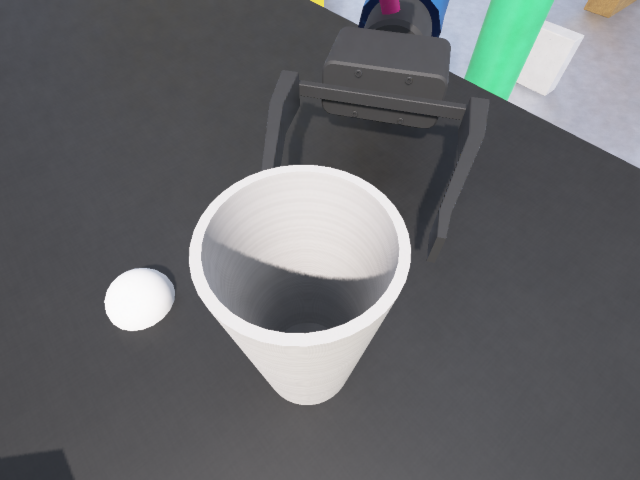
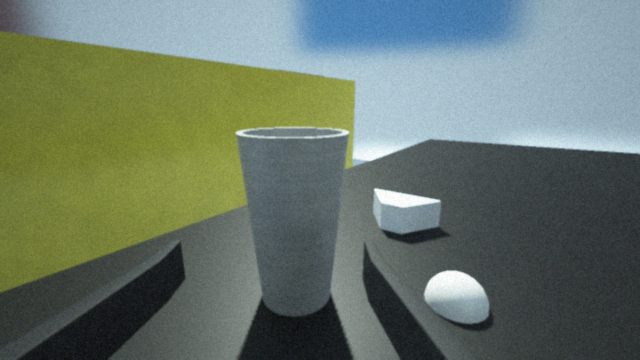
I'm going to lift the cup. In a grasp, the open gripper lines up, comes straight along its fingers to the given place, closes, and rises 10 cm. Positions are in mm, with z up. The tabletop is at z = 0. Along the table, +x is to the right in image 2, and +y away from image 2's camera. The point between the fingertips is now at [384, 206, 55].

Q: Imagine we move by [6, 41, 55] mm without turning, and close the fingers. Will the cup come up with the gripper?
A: Yes
